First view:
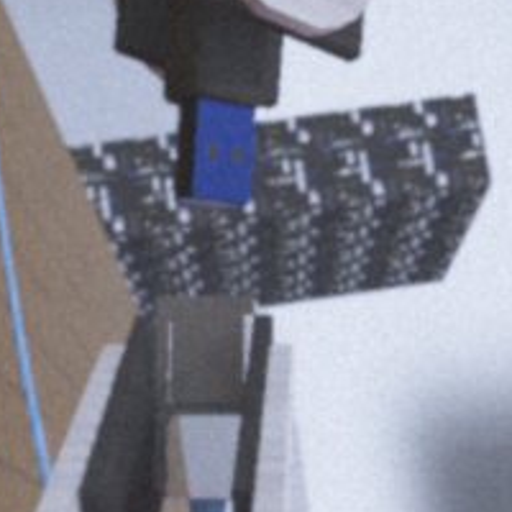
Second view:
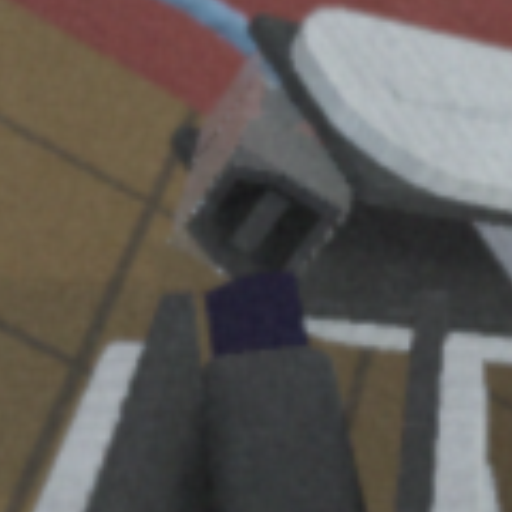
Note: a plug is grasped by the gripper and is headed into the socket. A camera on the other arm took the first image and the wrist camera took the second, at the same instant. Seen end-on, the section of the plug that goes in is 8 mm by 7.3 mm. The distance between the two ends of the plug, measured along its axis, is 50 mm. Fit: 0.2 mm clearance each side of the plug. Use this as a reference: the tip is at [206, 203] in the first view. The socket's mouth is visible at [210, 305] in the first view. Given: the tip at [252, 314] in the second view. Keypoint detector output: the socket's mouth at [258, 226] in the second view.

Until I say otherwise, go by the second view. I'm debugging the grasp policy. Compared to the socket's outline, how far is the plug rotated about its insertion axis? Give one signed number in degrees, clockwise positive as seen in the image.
-36°
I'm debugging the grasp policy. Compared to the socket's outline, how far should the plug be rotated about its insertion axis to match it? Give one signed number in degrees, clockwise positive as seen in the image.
36°
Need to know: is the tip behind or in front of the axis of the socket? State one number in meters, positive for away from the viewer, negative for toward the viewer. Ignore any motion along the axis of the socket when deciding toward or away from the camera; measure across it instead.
0.0009
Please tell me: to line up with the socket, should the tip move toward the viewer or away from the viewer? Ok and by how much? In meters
0.0009 m toward
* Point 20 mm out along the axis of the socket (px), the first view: [212, 149]
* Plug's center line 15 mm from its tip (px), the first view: [214, 79]
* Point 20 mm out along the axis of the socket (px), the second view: [231, 351]
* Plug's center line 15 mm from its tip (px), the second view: [271, 425]
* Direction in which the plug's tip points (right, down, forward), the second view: [-0.22, -0.60, 0.77]
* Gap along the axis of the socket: 0.0127 m
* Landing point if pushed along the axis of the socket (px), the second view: [267, 238]
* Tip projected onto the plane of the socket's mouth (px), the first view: [205, 303]
